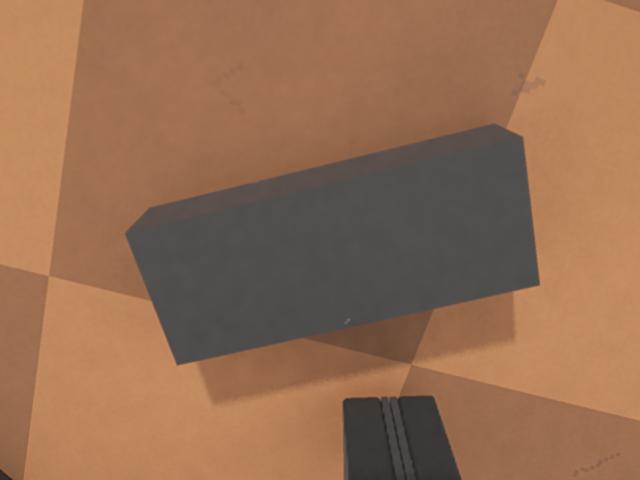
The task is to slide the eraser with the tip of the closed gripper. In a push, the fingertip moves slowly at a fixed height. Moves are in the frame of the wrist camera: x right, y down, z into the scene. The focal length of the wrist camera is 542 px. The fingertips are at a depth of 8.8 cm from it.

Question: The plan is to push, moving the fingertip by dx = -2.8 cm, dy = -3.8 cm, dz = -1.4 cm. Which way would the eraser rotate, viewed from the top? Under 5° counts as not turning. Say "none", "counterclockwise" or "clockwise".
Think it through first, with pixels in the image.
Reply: The push goes from [387, 445] to [193, 209].
In the image, it goes mostly up.
The center of mass is at [335, 244].
The push's line passes left of the center of mass.
Pushing up, left of the center of mass, turns it clockwise.
Answer: clockwise
